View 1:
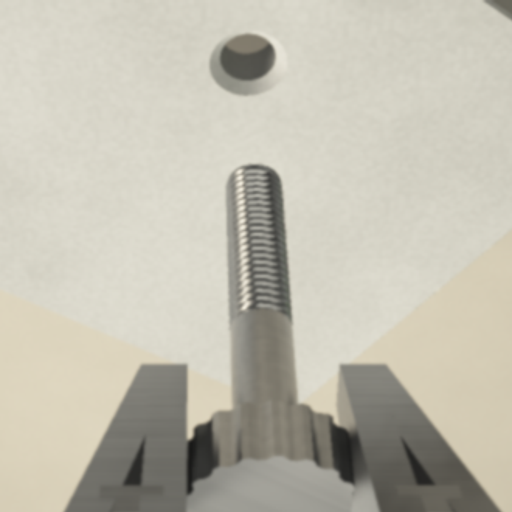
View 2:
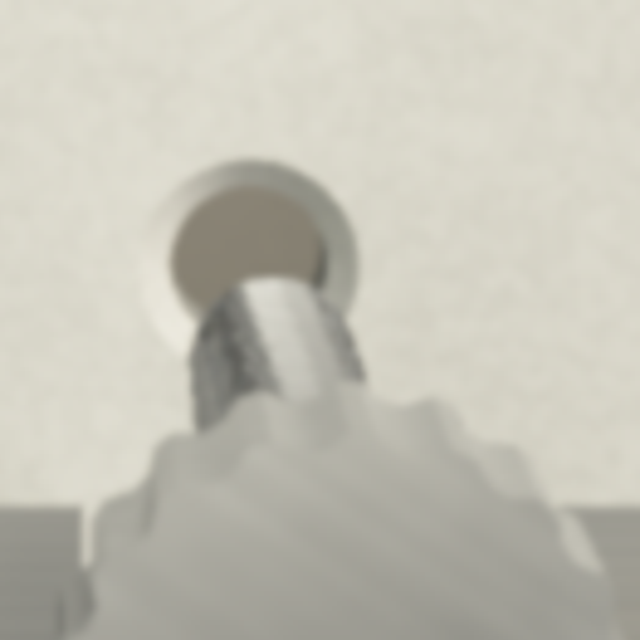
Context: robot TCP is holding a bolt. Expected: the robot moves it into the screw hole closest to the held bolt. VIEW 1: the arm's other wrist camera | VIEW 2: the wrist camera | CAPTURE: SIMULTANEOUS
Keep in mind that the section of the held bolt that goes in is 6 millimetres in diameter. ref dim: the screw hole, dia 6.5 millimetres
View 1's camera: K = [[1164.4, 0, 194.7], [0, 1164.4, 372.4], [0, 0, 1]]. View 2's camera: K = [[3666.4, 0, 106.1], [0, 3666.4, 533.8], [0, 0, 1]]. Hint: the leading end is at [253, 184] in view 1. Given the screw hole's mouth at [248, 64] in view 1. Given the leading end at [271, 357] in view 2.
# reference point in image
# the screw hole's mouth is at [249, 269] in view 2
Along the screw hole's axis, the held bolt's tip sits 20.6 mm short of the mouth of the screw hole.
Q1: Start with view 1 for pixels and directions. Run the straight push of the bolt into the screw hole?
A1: No. Tilt the bolt's back end 3° away from the camera, pivoting on its leading end. Then slide it straight in.
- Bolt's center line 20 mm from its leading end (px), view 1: [260, 323]
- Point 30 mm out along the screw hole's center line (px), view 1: [256, 249]
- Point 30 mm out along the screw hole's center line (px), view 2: [284, 404]
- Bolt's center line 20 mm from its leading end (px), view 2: [301, 500]
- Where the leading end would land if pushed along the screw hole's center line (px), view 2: [249, 270]
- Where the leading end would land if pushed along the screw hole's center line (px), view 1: [248, 63]
